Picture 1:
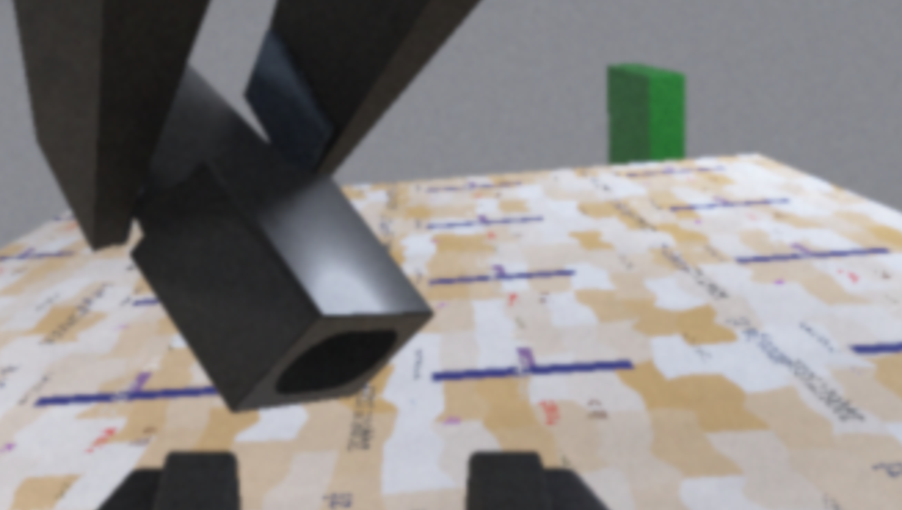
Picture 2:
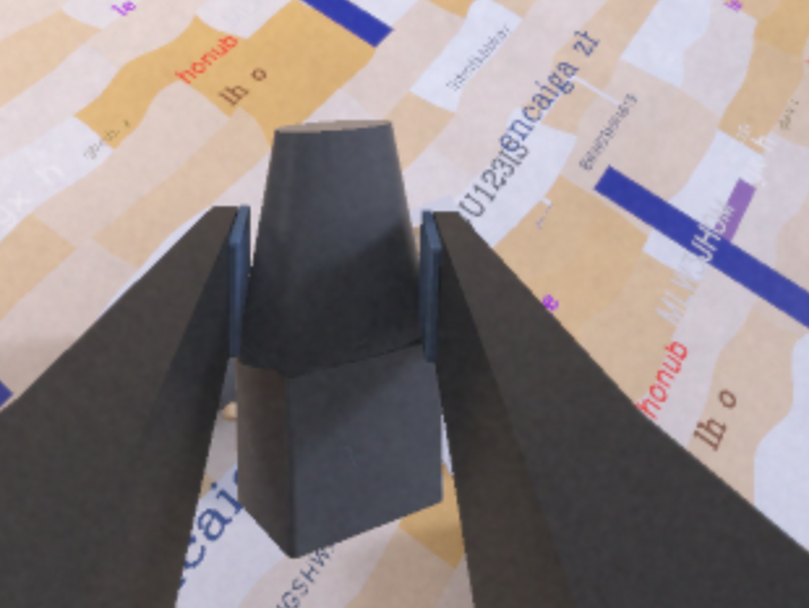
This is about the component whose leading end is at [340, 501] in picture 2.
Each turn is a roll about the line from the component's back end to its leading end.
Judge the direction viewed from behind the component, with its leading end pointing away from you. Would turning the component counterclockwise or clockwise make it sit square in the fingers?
clockwise
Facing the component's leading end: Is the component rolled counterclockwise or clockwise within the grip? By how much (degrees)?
31.6° clockwise
